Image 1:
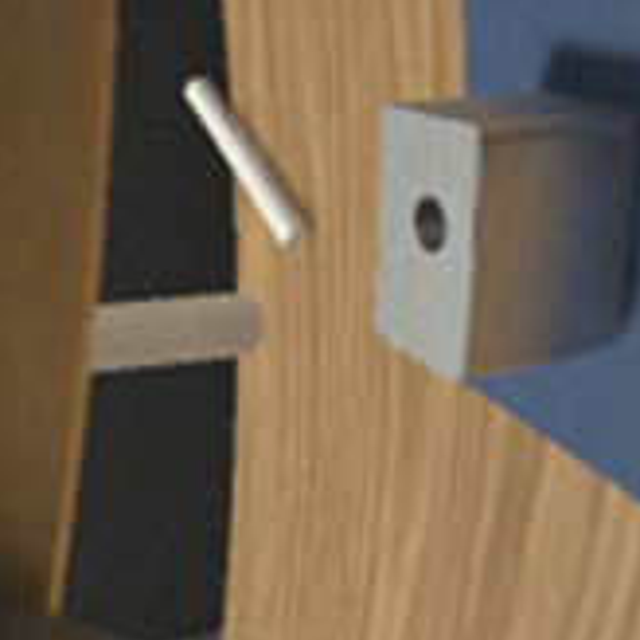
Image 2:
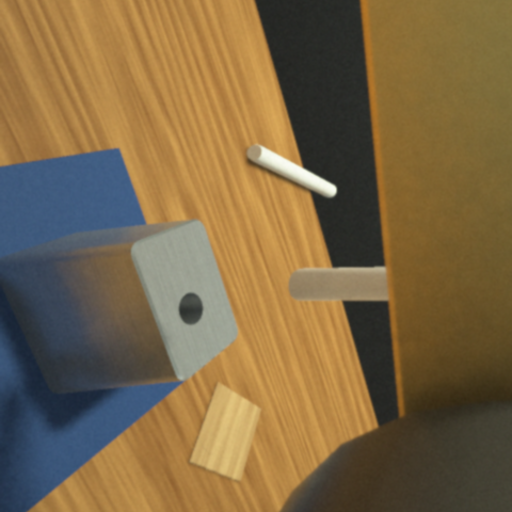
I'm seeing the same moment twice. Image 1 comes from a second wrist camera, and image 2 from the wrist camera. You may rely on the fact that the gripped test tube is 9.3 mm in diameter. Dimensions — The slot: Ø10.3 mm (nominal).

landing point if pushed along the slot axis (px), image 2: x=154, y=300
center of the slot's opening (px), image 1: x=429, y=224
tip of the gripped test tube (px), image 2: x=297, y=284
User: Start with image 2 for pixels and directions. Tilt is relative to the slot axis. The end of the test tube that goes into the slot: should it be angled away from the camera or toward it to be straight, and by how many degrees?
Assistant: Toward the camera, 3°
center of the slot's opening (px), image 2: x=191, y=308
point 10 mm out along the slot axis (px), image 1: x=385, y=230
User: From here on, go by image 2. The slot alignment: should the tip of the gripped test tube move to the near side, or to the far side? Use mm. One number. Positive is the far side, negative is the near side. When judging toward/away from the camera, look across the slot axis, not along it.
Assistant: 13.9
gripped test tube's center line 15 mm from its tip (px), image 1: x=165, y=331
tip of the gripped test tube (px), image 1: x=250, y=323
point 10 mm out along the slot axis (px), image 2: x=221, y=305
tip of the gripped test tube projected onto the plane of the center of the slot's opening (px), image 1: x=464, y=289
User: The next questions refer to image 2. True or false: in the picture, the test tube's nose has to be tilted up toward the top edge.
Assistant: False
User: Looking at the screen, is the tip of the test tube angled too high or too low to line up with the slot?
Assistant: Too high
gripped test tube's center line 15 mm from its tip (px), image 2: x=347, y=284
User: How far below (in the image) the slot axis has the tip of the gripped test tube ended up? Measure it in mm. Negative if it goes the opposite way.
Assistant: -3.8
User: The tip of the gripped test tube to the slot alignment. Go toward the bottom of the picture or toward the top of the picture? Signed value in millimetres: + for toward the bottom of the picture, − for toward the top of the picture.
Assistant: 3.8
